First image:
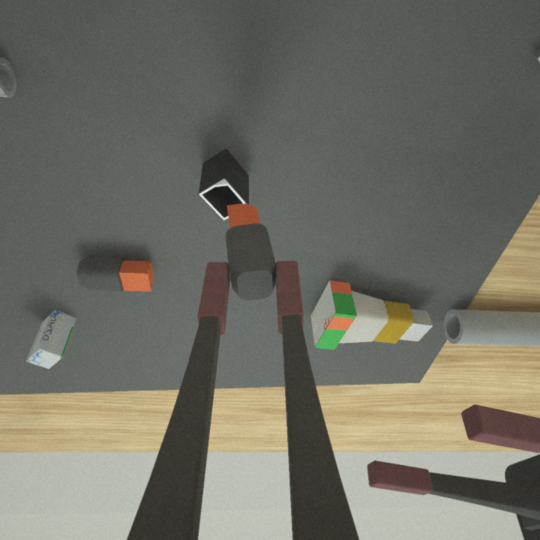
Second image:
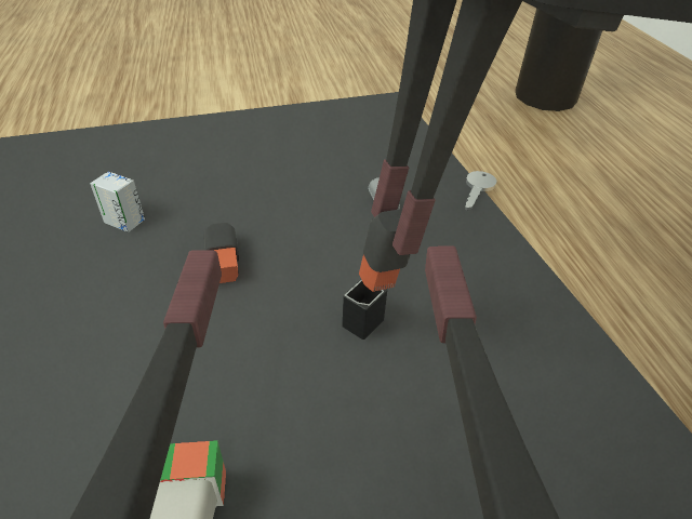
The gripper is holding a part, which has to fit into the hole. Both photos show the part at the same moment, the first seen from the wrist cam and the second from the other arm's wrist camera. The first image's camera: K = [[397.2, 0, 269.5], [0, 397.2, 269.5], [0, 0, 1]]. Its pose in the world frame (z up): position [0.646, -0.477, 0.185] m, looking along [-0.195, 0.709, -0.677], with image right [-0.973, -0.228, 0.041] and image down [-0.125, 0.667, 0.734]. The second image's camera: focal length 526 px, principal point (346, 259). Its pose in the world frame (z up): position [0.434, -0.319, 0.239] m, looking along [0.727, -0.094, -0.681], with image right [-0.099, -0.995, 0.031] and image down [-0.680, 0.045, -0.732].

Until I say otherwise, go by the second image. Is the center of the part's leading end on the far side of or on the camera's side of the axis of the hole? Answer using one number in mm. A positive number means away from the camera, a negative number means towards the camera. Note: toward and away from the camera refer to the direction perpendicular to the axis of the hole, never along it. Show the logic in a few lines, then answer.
The second image: tip at (378, 280), hole at (365, 292)
The first image: tip at (243, 219), hole at (224, 200)
Let g be the gap along the axis, d the offset away from the second image's camera, and s the offset to the right in the second image
s ≈ 6.3 mm
In the second image it looks 6.7 mm out along the axis: 0.69 g + 0.72 d - 0.01 s = 6.7
In the first image it looks 9.2 mm across the axis (right is positive): -0.96 d + 0.3 s = 9.2
Solving: g = 17.7 mm, d = -7.6 mm
Final answer: -7.6
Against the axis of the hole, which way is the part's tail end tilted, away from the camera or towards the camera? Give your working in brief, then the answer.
Tip at (378, 280)
30 mm back along its center line: (390, 240)
If it were straight, that would be at (383, 236)
The difference has a component of 2.8 px towards the camera
At about 1.34 px/mm, that's 2.8 / 1.34 = 2.1 mm
Its tail end leans asin(2.1 / 30) = 4° that way, so its tip points away from the camera
Final answer: Towards
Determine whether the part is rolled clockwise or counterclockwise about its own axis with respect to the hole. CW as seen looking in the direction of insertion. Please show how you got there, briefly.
Across its tip, its midline runs from (363, 283) to (393, 277)
Matched to the hole, that would run from (368, 289) to (388, 271)
So it's rolled about 31° clockwise
Final answer: Clockwise
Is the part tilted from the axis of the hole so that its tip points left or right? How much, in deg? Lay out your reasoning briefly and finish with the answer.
Tip at (378, 280)
30 mm back along its center line: (390, 240)
If it were straight, that would be at (383, 236)
The difference has a component of 7.4 px right
At about 2.07 px/mm, that's 7.4 / 2.07 = 3.6 mm
Its tail end leans asin(3.6 / 30) = 7° that way, so its tip points left
Final answer: Left, 7°
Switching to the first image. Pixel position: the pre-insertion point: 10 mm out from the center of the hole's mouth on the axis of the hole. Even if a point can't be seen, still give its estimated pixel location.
(223, 213)
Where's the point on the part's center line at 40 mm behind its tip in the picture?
(254, 279)
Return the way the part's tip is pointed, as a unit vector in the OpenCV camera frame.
[-0.15, -0.67, 0.73]
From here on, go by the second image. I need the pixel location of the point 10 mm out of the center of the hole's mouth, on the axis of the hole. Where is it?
(366, 279)
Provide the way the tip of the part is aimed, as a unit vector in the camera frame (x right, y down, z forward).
[-0.14, 0.67, 0.73]
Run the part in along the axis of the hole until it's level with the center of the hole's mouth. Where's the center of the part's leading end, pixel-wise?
(376, 303)
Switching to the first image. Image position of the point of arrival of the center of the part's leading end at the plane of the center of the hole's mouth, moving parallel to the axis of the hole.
(243, 195)
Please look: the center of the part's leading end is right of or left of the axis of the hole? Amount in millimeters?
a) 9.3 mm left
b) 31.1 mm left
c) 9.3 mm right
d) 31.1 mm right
c
